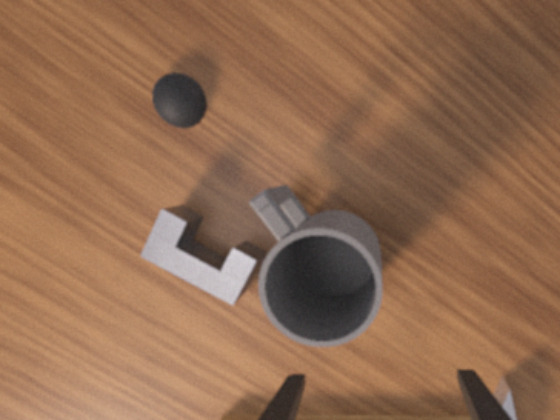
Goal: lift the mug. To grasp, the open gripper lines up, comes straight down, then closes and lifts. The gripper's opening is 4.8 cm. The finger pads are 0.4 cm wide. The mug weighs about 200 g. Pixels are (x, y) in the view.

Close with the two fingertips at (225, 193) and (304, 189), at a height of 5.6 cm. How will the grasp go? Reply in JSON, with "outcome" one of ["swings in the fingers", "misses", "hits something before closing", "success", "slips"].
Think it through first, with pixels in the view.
Way in: clear.
The fingers overlap it by 2.6 cm from their tips.
They meet a corner or a slope.
That's too steep for friction to hold.
Answer: {"outcome": "slips"}
